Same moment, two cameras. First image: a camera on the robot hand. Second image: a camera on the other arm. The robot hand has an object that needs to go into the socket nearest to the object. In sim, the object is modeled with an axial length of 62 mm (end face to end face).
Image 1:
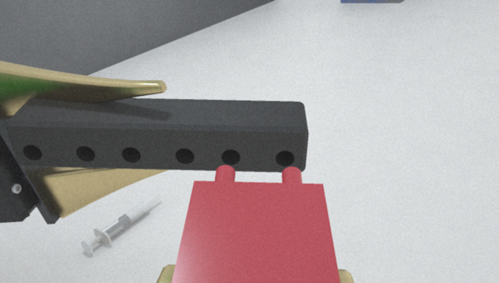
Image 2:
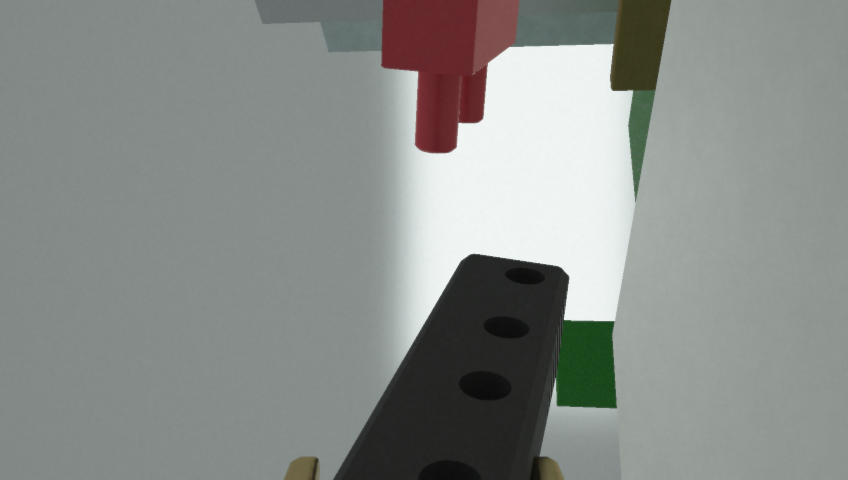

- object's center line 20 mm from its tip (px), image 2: (458, 20)
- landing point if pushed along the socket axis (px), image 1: (259, 128)
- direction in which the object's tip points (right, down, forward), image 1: [0.03, -0.54, 0.84]
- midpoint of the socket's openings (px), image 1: (257, 158)
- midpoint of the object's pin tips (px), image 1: (258, 173)
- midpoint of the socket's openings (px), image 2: (516, 299)

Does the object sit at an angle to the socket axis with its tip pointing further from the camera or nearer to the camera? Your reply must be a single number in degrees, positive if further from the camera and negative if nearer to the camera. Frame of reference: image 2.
0

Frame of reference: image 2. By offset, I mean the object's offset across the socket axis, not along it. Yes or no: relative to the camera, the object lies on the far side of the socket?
Yes
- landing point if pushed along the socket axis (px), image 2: (441, 286)

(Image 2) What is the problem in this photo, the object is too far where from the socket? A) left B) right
A

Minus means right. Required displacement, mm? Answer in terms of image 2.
-14.7 mm
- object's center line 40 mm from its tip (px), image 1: (256, 258)
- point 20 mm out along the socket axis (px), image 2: (526, 202)
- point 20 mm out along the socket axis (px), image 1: (257, 186)
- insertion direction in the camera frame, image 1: [0.03, -0.54, 0.84]

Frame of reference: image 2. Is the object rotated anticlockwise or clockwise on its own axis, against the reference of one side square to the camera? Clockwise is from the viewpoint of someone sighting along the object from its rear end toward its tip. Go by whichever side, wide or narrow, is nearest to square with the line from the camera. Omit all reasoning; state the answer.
clockwise
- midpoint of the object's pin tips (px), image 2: (451, 133)
